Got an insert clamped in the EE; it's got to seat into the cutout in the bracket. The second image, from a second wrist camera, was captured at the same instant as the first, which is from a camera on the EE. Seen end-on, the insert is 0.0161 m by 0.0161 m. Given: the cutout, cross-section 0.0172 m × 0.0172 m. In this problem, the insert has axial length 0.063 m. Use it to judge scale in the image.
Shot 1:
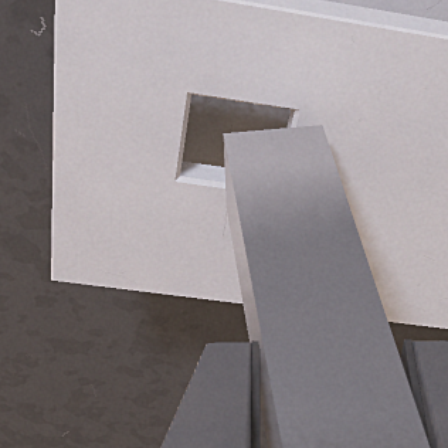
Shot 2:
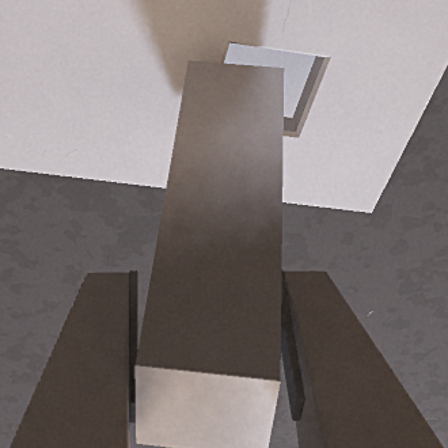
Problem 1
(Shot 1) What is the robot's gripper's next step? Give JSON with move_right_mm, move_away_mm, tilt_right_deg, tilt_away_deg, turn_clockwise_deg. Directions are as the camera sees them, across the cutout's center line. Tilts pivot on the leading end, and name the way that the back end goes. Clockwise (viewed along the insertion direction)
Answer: {"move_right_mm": -6.4, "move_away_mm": -0.9, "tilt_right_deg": -9, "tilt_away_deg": -1, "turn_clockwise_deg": 10}
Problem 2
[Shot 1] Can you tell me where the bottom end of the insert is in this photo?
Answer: (272, 168)
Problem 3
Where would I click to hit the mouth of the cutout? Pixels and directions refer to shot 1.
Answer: (235, 146)
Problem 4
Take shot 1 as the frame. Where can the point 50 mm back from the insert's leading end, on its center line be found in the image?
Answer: (334, 416)
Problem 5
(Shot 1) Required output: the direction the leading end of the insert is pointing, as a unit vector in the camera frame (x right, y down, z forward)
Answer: [-0.16, -0.68, 0.71]
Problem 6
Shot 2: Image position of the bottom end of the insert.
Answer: (232, 103)
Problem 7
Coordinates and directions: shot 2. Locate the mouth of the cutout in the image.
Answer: (264, 92)
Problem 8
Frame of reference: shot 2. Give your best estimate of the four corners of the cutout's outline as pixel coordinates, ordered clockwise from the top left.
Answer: (230, 45), (325, 59), (296, 134), (207, 122)
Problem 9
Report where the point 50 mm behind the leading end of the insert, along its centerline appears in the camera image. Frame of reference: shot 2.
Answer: (211, 329)
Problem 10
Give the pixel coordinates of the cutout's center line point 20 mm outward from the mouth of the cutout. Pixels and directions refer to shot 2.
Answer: (280, 165)
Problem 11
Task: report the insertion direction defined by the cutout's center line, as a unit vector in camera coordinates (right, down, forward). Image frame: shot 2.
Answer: [-0.03, -0.67, 0.74]
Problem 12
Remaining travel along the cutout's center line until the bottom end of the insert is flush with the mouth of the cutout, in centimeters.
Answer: 0.5 cm
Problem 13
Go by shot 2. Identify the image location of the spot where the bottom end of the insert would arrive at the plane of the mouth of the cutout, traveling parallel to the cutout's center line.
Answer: (230, 87)
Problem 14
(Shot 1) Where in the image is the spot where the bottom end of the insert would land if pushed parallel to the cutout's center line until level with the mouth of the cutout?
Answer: (272, 152)
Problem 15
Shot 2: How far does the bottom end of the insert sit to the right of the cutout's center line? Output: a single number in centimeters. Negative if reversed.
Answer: -0.6
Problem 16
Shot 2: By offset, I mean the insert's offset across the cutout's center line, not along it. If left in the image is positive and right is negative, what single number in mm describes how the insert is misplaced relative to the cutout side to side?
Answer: +6 mm
